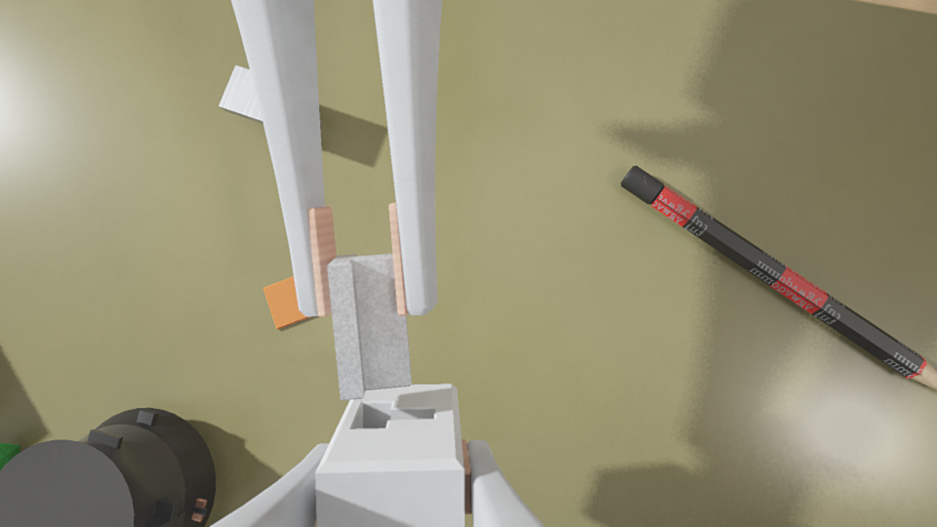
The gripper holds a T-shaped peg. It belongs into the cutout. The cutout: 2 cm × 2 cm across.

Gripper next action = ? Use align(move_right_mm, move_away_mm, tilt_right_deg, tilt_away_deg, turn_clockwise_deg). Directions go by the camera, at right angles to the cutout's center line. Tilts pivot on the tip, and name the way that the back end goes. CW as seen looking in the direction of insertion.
align(4.5, -2.6, 4, 2, 3)
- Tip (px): (378, 386)
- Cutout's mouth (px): (396, 413)
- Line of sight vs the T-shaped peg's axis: 71 deg
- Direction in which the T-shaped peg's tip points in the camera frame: [0.07, 0.99, 0.13]
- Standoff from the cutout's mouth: 6.7 mm
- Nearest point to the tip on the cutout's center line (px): (395, 388)
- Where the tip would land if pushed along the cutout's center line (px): (378, 410)
